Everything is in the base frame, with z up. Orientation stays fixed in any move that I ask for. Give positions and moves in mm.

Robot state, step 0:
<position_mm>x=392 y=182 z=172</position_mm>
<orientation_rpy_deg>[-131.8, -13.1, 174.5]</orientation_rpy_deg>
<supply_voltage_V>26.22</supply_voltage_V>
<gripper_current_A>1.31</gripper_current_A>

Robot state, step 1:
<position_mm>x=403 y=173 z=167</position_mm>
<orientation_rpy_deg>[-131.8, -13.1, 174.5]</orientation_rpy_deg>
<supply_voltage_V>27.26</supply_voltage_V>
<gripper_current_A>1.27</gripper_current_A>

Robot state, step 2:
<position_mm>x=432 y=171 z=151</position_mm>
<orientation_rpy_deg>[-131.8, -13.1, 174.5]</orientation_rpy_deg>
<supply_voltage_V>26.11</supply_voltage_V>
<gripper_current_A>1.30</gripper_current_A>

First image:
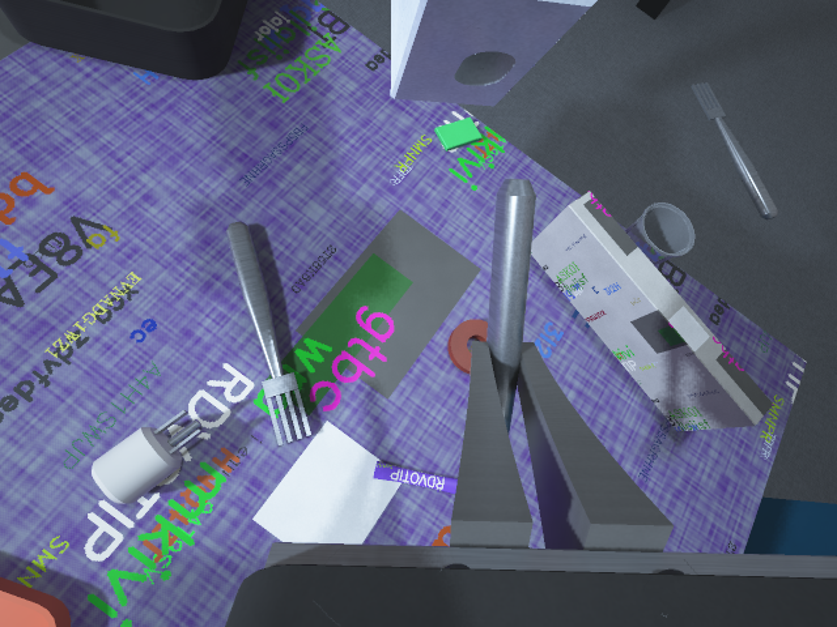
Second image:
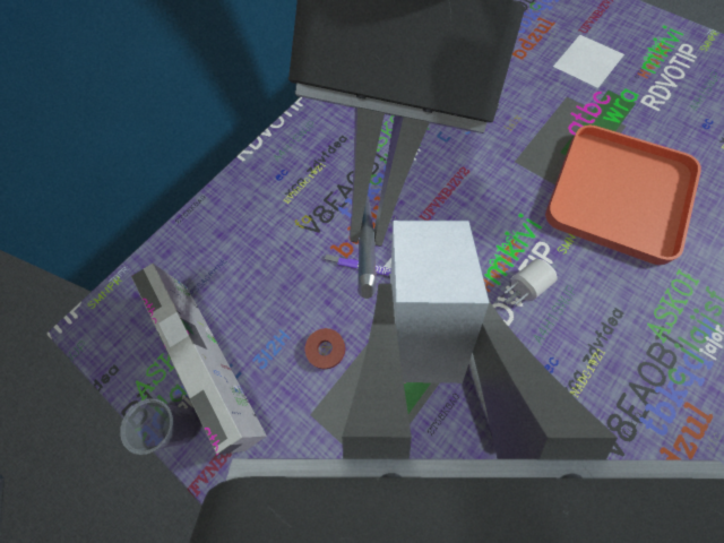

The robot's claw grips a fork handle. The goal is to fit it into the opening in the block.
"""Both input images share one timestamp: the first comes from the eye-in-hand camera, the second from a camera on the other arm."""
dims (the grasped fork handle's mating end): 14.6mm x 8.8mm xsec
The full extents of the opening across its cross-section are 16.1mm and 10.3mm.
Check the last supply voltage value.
26.11 V
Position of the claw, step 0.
x=392 y=182 z=172
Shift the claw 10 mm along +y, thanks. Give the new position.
x=432 y=181 z=151
